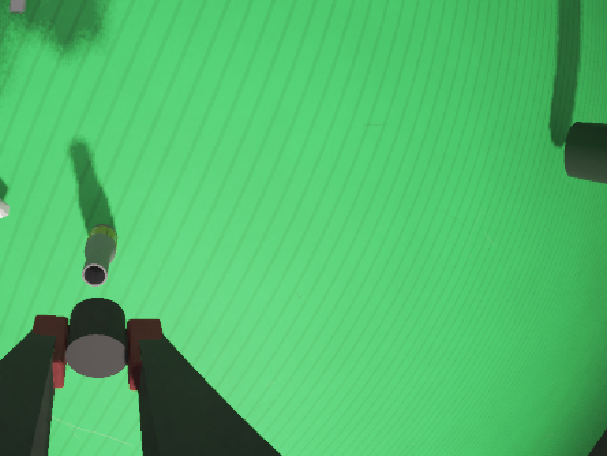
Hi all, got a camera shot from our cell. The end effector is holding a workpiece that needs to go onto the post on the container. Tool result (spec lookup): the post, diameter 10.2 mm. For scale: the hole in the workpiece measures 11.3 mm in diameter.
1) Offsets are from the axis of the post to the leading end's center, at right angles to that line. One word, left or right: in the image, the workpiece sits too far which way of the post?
right
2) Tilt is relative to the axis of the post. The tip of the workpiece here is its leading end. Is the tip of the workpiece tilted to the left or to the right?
The tip is tilted to the left.
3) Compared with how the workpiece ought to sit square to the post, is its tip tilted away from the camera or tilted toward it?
Toward it
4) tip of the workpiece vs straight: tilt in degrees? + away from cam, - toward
-6°
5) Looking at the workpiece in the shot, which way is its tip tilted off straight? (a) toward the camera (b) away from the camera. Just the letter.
a
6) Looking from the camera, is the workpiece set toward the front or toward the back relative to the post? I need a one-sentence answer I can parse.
It is set toward the front.
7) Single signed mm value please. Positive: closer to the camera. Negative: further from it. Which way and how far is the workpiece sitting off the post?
6.5
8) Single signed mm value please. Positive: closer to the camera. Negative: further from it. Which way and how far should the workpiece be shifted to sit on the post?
-6.5
